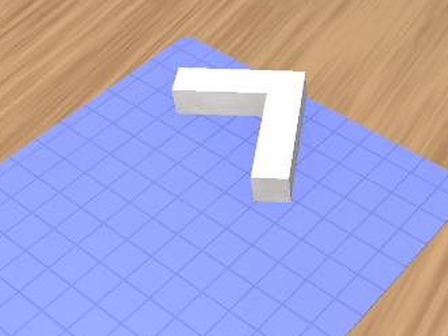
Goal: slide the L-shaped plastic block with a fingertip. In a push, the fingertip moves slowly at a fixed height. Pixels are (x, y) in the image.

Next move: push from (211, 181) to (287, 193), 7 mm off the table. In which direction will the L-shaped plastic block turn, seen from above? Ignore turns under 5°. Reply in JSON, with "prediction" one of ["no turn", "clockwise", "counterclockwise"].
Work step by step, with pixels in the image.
In the image, it goes mostly right.
The center of mass is at (257, 116). Projected to the push's height, it's at (258, 120).
The push's line passes below the center of mass.
Pushing right, below the center of mass, turns it counterclockwise.
Answer: {"prediction": "counterclockwise"}
